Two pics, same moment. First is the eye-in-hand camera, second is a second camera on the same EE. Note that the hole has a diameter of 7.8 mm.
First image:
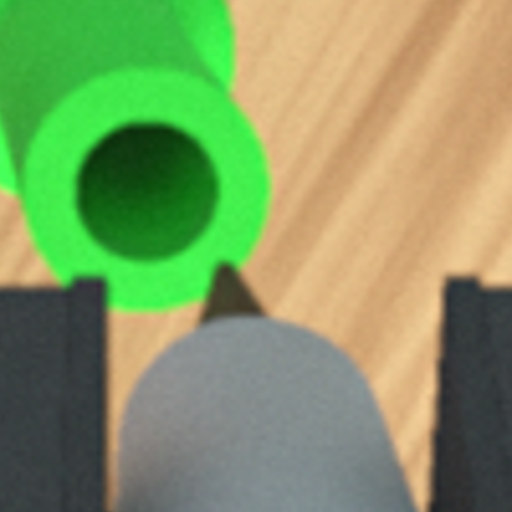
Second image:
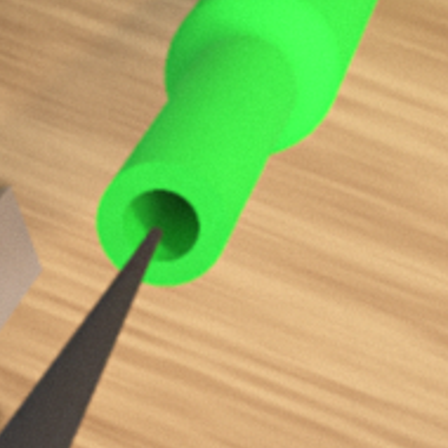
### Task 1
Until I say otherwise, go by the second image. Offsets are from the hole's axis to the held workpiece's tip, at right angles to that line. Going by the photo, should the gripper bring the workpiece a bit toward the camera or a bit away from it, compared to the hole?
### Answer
A bit away from the camera, 3.8 mm.

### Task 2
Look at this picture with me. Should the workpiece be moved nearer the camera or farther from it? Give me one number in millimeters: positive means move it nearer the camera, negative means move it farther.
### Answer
-3.8 mm

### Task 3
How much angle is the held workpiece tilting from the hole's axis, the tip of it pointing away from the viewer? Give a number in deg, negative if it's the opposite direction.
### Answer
-7

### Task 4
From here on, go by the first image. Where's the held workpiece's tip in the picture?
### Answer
(224, 272)

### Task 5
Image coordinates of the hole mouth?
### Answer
(146, 191)

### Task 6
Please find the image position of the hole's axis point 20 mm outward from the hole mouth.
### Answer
(188, 277)

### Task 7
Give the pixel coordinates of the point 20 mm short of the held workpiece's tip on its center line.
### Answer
(236, 345)

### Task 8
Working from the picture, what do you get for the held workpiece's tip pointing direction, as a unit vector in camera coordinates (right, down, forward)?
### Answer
[0.00, -0.13, 0.99]

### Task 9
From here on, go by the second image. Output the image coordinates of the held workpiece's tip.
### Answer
(155, 232)

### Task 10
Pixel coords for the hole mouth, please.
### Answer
(160, 226)

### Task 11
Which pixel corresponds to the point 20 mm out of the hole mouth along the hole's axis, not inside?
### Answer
(107, 316)

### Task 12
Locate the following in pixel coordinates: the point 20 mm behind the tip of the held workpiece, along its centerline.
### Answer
(86, 353)

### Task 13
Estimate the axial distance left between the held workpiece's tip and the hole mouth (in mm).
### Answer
9.3

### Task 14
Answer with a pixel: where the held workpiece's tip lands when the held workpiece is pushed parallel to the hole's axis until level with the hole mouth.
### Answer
(178, 194)

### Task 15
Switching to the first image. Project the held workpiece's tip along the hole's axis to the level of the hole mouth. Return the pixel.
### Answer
(203, 233)

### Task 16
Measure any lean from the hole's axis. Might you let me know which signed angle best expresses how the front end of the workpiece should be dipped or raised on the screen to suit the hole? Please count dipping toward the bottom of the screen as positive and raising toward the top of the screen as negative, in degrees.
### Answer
-4°
